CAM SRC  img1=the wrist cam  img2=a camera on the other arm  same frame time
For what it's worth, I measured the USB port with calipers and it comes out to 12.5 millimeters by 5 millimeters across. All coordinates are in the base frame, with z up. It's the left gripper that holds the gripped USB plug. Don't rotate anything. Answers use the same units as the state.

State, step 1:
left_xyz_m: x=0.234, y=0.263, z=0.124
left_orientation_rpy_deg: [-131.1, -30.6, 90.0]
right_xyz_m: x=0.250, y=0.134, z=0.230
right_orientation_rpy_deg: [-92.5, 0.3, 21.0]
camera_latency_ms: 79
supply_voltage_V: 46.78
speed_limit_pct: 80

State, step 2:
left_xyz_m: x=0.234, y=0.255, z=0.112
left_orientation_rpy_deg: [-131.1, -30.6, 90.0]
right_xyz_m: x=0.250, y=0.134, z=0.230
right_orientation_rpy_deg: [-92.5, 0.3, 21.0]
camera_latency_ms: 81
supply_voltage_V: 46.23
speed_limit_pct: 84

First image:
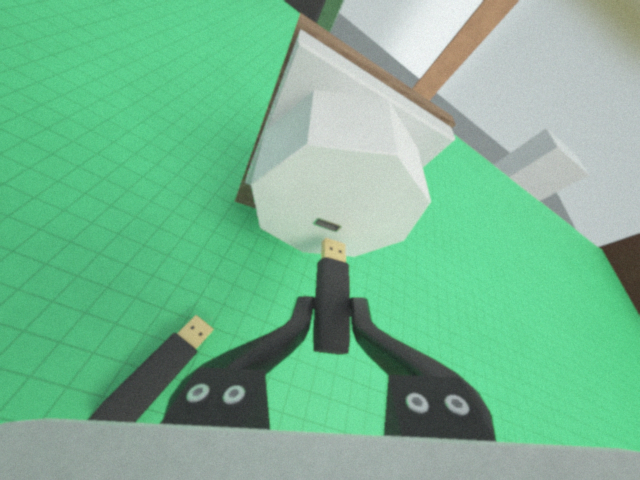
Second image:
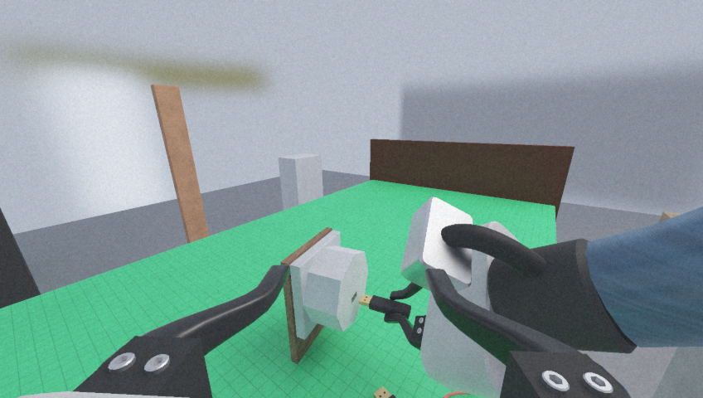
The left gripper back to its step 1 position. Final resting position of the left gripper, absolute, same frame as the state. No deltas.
x=0.234, y=0.263, z=0.124
